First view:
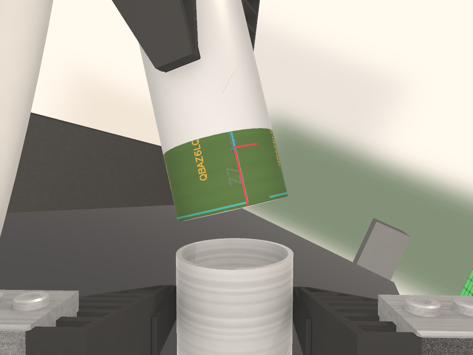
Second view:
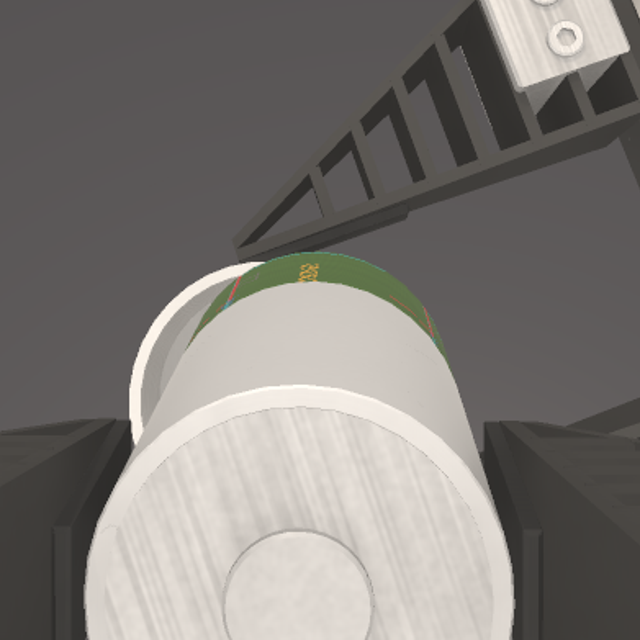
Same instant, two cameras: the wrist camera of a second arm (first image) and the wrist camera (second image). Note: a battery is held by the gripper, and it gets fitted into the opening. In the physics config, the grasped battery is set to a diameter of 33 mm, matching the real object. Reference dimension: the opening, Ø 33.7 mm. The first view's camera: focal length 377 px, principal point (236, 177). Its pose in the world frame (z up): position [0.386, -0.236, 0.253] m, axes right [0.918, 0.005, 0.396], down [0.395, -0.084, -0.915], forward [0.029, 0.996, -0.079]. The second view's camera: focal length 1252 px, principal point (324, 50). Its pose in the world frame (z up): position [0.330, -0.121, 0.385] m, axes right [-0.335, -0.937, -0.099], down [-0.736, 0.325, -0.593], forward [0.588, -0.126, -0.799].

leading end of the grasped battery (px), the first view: (233, 209)
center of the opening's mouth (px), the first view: (234, 251)
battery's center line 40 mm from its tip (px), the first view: (203, 79)
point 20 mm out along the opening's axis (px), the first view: (234, 188)
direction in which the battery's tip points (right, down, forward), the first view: [0.22, 0.97, -0.06]
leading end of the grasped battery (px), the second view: (316, 382)
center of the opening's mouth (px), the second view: (264, 398)
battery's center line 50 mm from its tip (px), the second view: (303, 543)
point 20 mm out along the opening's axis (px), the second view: (262, 401)
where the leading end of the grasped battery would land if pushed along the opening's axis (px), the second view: (314, 382)
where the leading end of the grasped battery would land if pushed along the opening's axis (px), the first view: (233, 257)
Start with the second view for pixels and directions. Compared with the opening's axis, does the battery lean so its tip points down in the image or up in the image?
up
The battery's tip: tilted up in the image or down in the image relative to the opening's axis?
up
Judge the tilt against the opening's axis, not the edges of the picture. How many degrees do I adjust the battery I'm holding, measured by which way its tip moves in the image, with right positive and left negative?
-2.6°
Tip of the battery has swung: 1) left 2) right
2
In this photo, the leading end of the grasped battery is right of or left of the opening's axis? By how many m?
right, 0.0067 m
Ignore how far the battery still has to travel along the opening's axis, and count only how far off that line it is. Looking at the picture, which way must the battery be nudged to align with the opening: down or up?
Down
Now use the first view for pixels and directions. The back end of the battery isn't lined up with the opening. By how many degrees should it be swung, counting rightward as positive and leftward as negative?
+13.0°
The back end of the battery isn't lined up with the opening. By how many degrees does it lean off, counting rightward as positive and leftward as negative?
-13.0°
